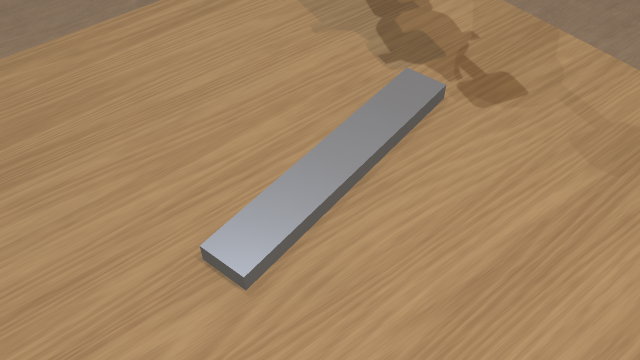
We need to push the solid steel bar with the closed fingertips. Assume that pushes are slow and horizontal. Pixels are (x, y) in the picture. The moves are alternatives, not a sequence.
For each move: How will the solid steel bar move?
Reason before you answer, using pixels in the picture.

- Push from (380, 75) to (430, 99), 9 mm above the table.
Center of mass: (338, 161)
Looking along the push, its line passes 110 mm left of the center of mass.
Pushing on the left turns it clockwise.
Answer: It slides, and turns clockwise by about 15° (seen from above).

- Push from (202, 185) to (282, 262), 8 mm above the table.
Center of mass: (338, 161)
Looking along the push, its line passes 94 mm right of the center of mass.
Pushing on the right turns it counterclockwise.
Answer: It slides, and turns counterclockwise by about 20° (seen from above).
